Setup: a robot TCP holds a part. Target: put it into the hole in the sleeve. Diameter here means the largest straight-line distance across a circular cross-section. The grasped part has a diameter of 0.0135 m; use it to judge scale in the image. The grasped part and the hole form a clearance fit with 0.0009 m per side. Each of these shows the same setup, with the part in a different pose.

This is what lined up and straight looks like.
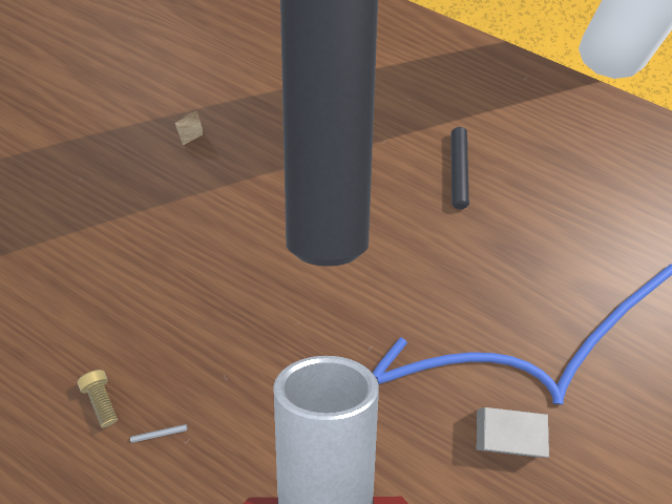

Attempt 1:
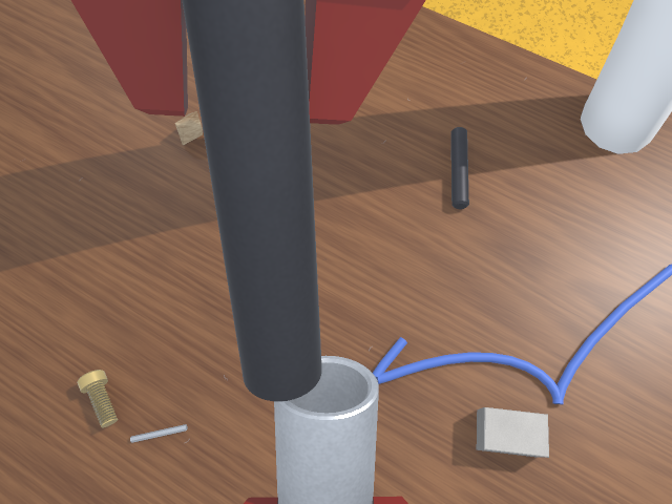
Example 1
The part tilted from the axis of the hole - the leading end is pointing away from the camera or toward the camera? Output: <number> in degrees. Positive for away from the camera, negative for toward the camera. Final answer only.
11

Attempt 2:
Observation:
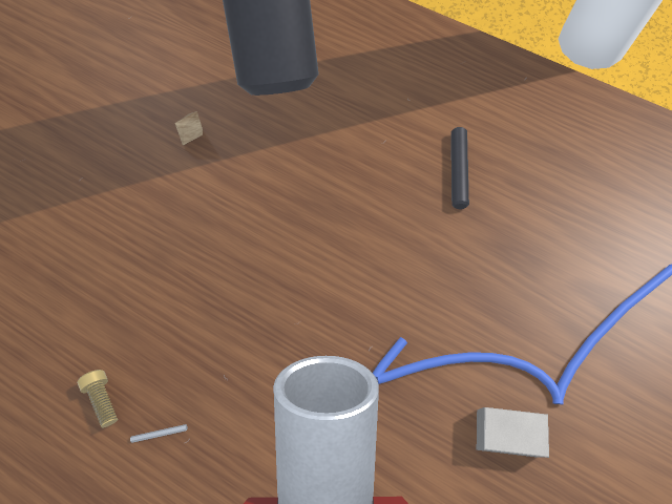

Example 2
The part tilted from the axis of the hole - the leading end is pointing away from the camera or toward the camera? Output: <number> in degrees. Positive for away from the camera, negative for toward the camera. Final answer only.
1

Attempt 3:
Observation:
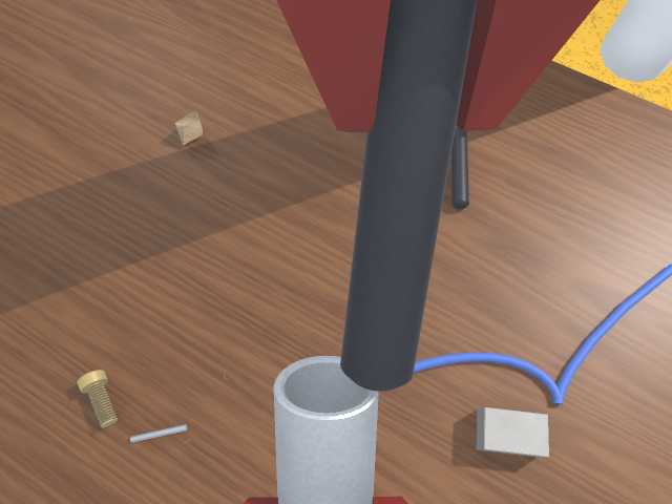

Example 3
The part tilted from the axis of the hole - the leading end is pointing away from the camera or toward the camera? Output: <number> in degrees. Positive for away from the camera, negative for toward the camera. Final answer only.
-2

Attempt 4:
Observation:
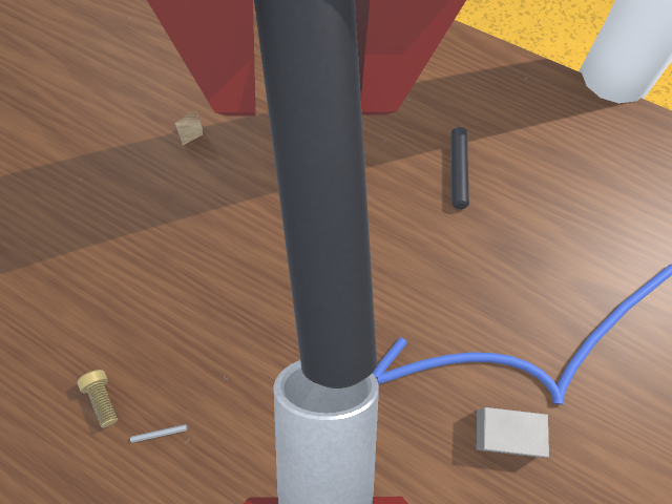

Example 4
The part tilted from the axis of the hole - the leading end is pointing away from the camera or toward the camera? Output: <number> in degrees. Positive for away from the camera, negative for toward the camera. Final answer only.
1

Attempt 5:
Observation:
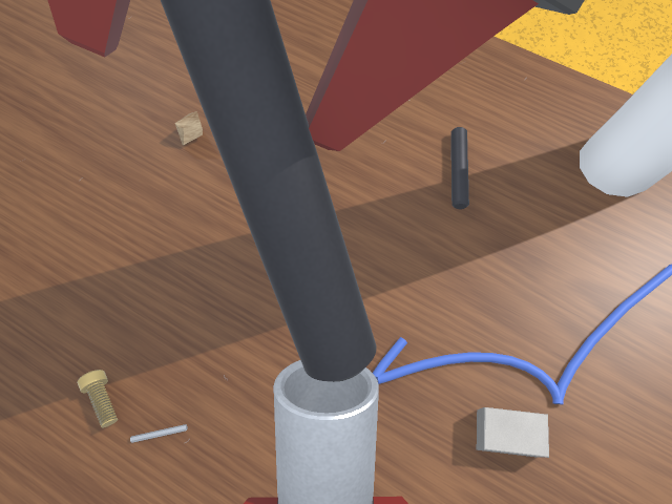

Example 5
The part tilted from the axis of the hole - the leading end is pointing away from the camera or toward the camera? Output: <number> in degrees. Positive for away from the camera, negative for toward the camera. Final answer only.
5

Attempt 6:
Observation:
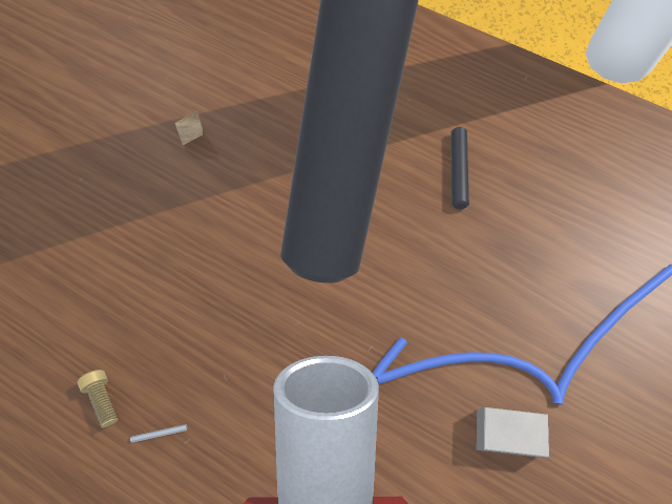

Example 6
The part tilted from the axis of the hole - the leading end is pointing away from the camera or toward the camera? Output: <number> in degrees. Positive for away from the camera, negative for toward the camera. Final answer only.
0

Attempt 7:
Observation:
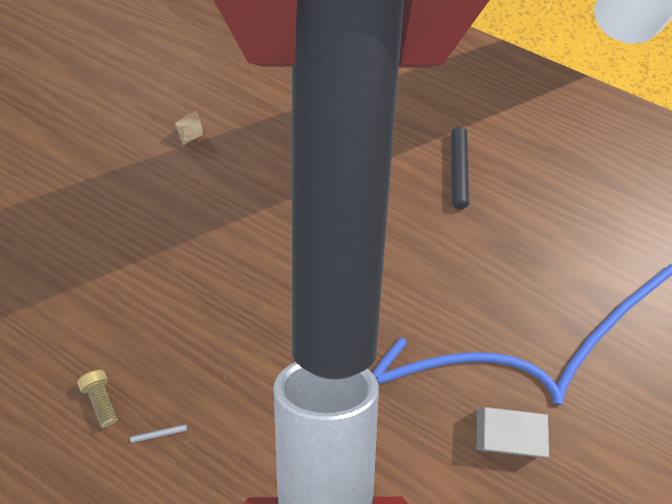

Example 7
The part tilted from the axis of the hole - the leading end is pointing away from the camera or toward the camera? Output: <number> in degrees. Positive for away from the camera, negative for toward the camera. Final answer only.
2
